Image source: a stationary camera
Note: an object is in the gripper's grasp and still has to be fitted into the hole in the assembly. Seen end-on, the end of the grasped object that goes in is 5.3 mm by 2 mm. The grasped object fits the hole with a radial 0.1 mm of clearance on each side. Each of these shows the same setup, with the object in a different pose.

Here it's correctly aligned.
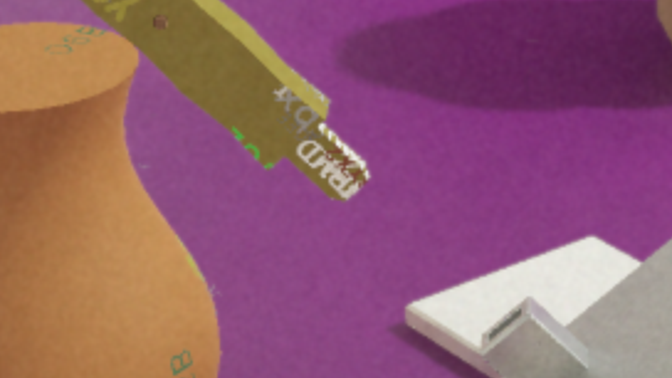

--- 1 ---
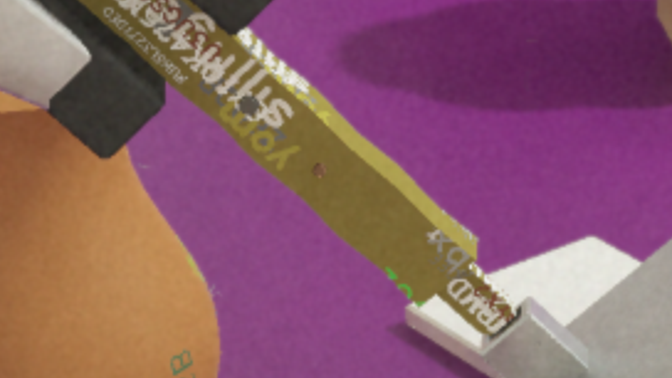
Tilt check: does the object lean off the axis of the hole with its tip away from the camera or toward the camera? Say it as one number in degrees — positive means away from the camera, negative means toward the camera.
0
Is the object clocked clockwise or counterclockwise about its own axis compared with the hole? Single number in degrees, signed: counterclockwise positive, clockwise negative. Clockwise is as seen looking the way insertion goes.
0
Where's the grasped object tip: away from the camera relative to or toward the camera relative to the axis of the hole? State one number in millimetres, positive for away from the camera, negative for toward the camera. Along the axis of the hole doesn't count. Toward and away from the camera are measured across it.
0
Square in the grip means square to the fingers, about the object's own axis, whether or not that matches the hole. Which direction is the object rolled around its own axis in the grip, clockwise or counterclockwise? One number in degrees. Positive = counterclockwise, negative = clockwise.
-11
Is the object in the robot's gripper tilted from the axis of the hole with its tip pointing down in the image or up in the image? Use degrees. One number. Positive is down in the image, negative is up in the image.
0
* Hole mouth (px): [503, 324]

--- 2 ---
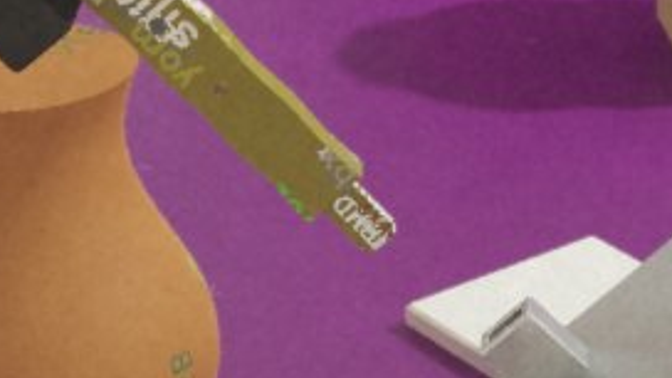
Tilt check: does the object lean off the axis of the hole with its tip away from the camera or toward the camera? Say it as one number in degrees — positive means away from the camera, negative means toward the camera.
-1
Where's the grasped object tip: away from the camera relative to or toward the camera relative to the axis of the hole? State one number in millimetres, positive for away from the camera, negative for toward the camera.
34
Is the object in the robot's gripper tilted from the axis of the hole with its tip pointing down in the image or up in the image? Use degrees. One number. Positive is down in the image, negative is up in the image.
2
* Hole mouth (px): [503, 324]

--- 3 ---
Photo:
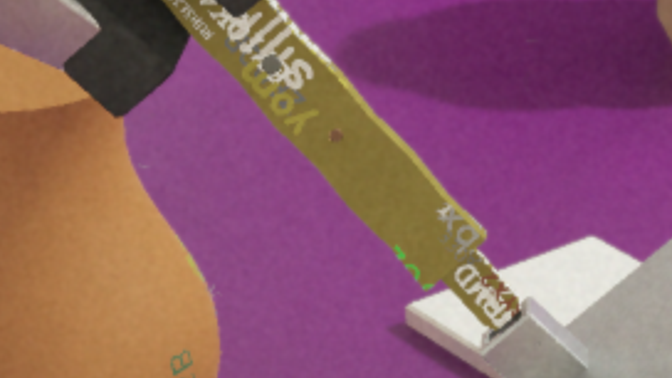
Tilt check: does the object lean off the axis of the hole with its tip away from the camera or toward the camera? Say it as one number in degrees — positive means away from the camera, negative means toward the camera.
-12
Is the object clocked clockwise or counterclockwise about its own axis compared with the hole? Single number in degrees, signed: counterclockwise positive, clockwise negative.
11
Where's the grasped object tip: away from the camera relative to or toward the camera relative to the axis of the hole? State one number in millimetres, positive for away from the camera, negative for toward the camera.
-1
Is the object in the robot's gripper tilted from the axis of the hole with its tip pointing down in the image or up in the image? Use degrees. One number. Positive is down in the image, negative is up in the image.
5
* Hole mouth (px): [503, 324]

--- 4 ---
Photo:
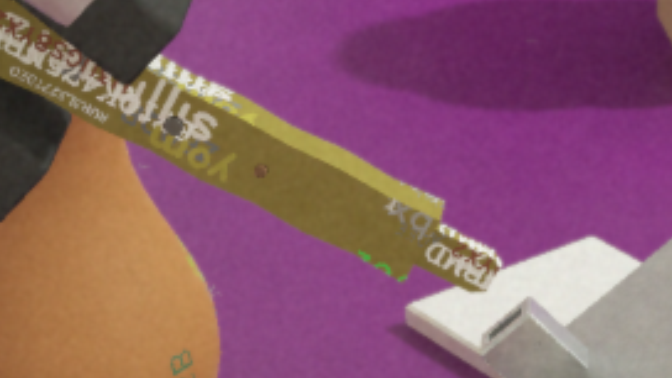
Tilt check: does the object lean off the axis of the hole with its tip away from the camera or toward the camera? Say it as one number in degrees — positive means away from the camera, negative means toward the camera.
-10
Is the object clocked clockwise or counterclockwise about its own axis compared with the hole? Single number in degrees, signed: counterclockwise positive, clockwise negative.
0
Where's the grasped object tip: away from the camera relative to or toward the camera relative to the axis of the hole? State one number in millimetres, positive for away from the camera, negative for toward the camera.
-1
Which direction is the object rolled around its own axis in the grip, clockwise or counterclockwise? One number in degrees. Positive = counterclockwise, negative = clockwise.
0
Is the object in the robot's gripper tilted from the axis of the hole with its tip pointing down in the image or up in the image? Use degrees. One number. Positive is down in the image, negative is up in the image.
-15
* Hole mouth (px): [503, 324]

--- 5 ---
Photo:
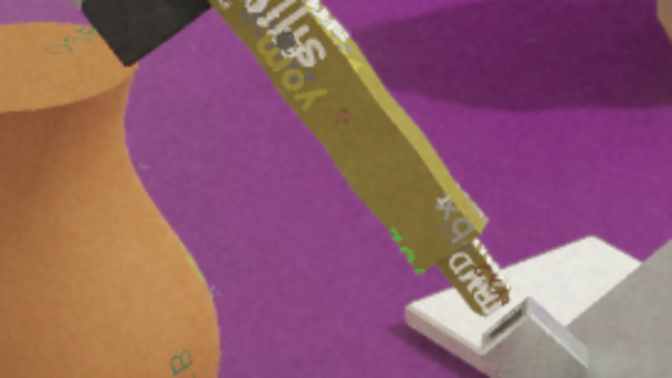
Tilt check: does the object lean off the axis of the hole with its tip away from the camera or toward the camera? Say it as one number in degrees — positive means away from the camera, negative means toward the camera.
-9
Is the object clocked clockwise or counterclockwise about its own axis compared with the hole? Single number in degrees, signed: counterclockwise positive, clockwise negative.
-1
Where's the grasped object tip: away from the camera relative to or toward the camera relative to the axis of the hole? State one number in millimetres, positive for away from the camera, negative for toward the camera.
3
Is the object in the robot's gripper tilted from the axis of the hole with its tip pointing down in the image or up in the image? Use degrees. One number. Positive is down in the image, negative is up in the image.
10
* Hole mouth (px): [503, 324]

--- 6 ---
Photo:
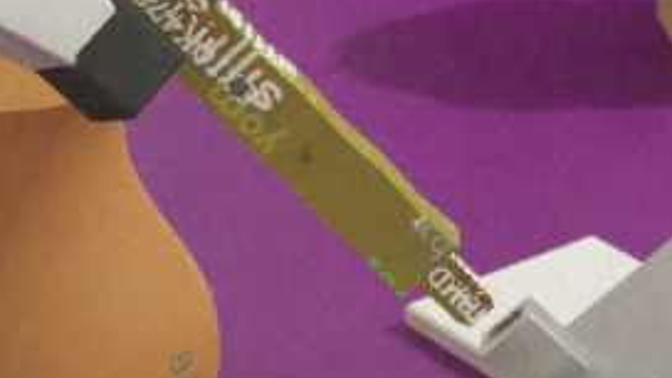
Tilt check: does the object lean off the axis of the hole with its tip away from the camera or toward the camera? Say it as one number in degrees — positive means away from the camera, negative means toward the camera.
1
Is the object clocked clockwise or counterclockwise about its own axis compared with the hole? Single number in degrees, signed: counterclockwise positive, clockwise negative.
5
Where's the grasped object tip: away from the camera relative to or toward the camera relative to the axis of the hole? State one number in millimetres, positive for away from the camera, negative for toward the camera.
2
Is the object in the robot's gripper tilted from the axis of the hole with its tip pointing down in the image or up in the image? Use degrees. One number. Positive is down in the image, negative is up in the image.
2
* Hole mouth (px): [503, 324]

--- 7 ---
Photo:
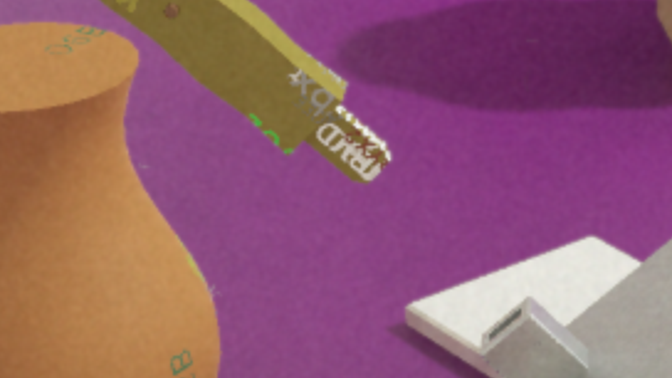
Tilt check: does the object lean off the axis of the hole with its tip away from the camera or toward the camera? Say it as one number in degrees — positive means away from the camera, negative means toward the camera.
-3
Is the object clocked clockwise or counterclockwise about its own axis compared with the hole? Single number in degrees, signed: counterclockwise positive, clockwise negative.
0
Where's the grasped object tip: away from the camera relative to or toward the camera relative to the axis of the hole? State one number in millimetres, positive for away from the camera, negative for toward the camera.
-1
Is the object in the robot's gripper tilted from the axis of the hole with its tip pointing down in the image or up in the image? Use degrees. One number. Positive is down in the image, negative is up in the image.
-3
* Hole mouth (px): [503, 324]
